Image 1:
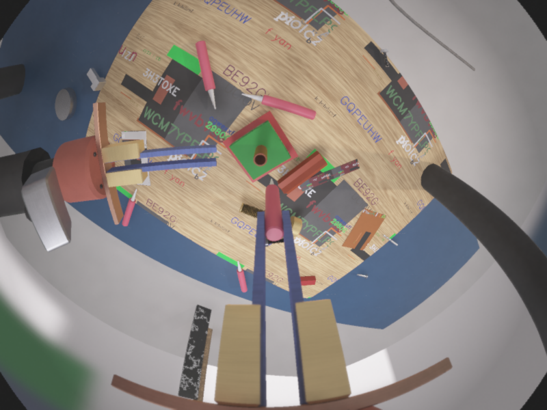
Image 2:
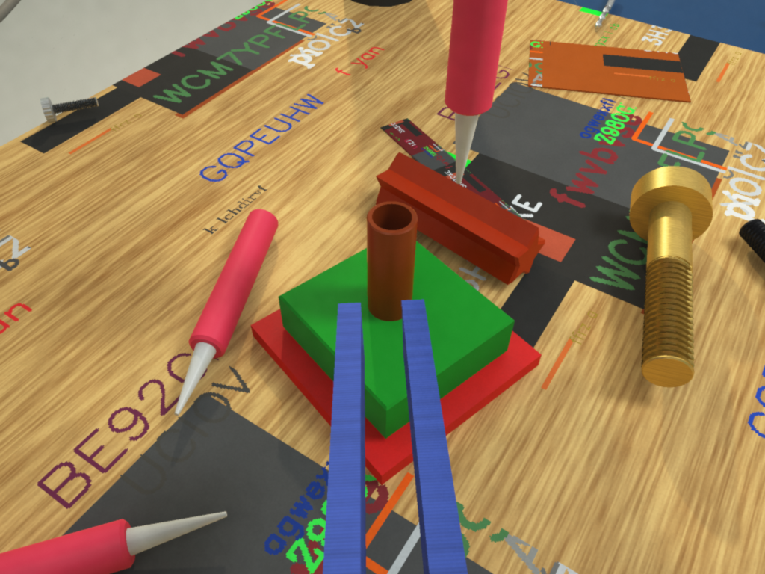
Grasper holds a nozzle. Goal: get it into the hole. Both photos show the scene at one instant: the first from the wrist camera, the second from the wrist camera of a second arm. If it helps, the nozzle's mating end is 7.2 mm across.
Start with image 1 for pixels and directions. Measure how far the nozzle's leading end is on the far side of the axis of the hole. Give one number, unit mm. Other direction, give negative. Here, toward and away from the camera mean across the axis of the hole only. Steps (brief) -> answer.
Image 1: tip at (271,179), hole at (260,159)
Image 2: tip at (458,182), hole at (392,216)
Let g be the gap along the axis, d the offset away from image 1's camera, and s the offset to the right in image 1
s ≈ 12.5 mm
In image 1 it looks 19.5 mm out along the axis: 0.3 g + 0.95 d - 0.1 s = 19.5
In image 2 it looks 10.8 mm out along the axis: 0.76 g + 0.08 d + 0.65 s = 10.8
Solving: g = 1.3 mm, d = 21.4 mm
So: +21.4
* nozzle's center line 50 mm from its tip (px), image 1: (272,202)
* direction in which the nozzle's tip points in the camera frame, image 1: [-0.03, -0.51, 0.86]
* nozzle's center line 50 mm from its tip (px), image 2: (478,18)
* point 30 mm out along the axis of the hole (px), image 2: (394,126)
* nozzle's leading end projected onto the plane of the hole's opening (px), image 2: (458,185)
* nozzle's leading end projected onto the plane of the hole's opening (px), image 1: (271,178)
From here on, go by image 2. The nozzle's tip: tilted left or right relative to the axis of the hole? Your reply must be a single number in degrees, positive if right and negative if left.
0
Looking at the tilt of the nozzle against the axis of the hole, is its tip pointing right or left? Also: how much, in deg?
0°
